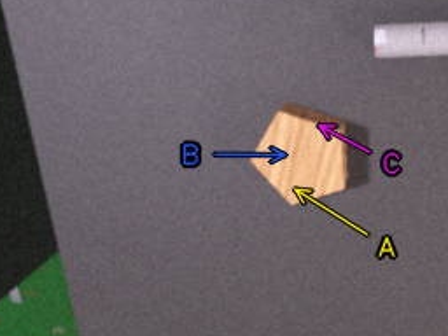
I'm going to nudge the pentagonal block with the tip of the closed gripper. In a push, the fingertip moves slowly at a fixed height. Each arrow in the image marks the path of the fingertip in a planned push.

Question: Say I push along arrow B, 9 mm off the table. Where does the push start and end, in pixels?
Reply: From [214, 154] to [285, 154]

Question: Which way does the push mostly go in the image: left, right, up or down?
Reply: right

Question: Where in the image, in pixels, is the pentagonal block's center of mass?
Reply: [304, 154]

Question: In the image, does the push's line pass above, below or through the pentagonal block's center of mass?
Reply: Through it

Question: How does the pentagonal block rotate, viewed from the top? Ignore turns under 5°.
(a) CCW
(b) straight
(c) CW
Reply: b
